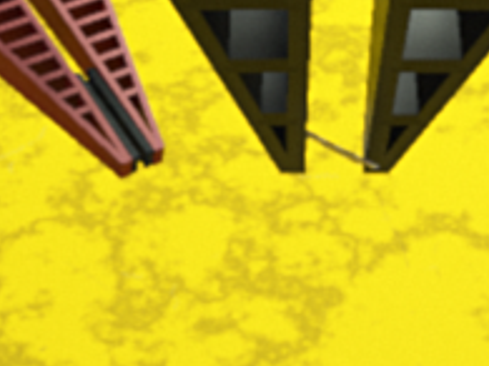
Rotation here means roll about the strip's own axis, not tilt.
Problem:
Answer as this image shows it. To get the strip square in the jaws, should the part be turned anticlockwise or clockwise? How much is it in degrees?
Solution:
anticlockwise, 27 degrees
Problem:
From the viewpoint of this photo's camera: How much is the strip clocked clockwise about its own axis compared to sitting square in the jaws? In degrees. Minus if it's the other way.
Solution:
+27
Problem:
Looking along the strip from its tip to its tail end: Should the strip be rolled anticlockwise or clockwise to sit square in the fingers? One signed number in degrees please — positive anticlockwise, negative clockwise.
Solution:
-27
